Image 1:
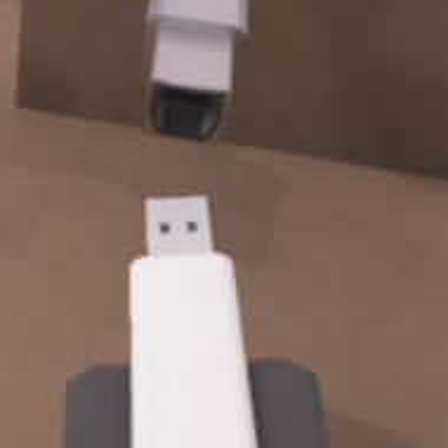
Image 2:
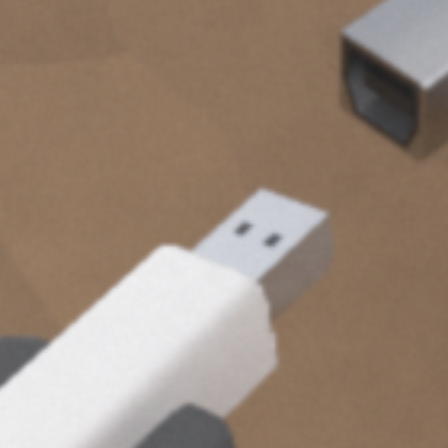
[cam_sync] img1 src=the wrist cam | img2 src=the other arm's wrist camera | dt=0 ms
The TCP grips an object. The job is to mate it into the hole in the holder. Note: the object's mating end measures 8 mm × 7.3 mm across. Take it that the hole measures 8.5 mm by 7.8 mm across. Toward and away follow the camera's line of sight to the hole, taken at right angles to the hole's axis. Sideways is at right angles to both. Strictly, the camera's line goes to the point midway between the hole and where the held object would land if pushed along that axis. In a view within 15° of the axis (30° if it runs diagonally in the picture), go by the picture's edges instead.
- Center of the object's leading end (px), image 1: [177, 216]
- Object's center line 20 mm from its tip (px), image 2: [165, 356]
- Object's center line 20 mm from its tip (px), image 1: [186, 336]
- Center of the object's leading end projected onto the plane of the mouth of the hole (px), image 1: [183, 158]
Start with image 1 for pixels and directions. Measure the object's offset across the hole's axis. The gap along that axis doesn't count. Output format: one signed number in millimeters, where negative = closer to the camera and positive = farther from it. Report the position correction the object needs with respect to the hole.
-8.6
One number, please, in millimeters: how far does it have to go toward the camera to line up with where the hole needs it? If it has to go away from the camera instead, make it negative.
+8.6 mm
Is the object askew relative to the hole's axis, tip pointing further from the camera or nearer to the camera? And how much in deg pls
1 degree further
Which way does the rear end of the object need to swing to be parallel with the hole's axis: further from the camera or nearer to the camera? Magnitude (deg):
1 degree further
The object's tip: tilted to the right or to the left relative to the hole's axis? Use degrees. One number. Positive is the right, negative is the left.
-7
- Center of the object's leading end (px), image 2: [301, 230]
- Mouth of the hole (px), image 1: [185, 112]
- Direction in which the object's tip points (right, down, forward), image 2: [0.57, -0.55, 0.61]
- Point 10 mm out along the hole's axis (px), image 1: [180, 160]
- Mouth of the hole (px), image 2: [381, 97]
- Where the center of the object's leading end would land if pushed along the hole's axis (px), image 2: [387, 165]
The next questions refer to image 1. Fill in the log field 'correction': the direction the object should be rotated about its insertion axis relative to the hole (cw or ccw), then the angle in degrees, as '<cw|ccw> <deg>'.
cw 12
